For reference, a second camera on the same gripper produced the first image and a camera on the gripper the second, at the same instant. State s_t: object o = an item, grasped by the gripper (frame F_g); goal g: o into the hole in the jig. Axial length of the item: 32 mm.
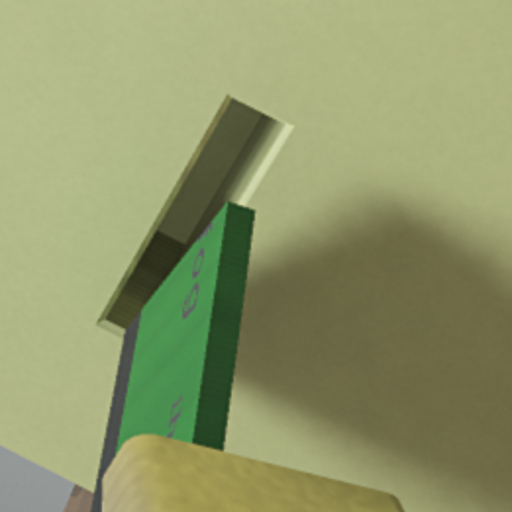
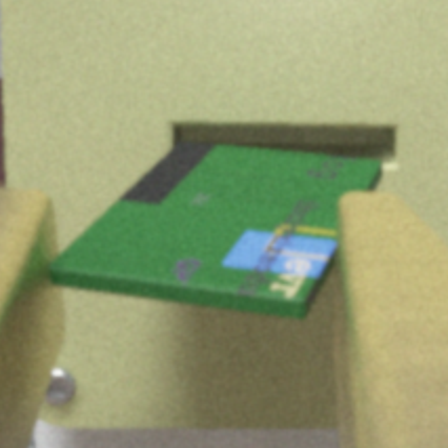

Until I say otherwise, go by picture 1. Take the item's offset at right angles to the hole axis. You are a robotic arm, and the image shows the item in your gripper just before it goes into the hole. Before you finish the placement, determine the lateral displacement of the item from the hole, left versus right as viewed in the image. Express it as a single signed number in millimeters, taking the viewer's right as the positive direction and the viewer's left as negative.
+0.8 mm
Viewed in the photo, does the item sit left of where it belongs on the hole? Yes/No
No
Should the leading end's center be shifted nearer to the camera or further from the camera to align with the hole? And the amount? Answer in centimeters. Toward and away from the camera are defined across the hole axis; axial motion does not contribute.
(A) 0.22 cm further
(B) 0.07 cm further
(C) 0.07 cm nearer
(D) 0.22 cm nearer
C
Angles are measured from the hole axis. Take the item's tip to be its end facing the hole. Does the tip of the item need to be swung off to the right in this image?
Yes.
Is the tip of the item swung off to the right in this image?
No.
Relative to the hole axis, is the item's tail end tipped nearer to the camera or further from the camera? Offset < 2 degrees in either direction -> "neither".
further
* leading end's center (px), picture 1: (185, 273)
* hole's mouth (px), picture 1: (188, 231)
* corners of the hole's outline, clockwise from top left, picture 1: (231, 101), (284, 128), (150, 347), (103, 323)
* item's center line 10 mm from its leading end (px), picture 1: (164, 400)
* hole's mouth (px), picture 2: (284, 145)
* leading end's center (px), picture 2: (279, 158)
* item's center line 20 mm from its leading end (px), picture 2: (218, 234)
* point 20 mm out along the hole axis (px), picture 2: (283, 183)
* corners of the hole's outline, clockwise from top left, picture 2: (171, 125), (397, 128), (396, 164), (171, 162)
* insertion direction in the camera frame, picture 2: [-0.02, -0.17, 0.98]
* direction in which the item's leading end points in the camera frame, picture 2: [0.27, -0.34, 0.90]
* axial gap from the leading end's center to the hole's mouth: 0.36 cm
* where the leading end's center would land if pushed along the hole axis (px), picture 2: (279, 152)
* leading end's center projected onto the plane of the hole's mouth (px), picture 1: (195, 241)
